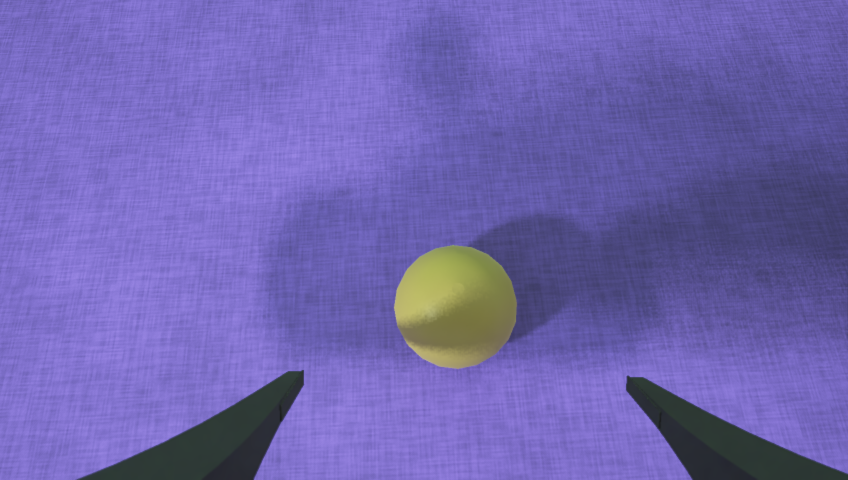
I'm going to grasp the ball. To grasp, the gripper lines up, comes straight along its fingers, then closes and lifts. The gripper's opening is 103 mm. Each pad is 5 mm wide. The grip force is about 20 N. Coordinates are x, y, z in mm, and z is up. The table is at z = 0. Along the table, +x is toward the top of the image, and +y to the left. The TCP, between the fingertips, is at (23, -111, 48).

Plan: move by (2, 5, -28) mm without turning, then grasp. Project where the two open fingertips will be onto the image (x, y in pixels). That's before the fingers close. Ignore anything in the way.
(307, 381) and (585, 385)

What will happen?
The fingers miss it, and close on air.

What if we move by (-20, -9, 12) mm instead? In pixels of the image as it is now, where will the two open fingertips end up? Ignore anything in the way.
(318, 443) and (680, 450)

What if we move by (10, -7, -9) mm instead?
(332, 350) and (634, 355)

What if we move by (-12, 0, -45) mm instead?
(326, 423) and (591, 428)

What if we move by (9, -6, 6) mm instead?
(320, 346) and (647, 351)

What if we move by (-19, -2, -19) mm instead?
(317, 440) and (621, 446)

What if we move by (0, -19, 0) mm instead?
(361, 377) and (685, 382)

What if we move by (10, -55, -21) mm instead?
(470, 355) and (756, 360)
